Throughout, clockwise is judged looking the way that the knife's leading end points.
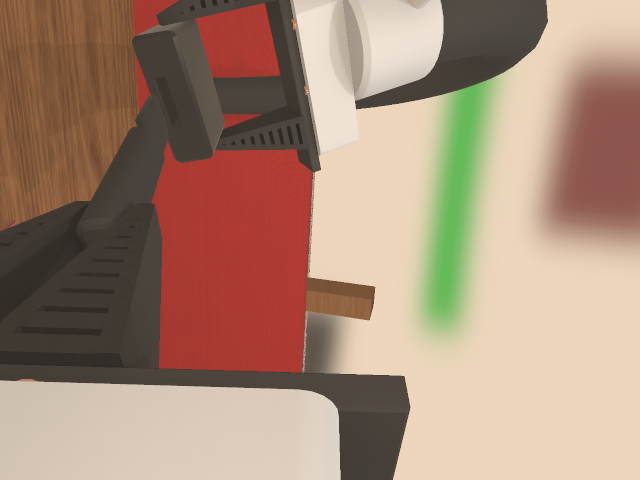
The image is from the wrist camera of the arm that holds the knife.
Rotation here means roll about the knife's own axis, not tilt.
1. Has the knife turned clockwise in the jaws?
no

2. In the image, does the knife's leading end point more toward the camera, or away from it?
away
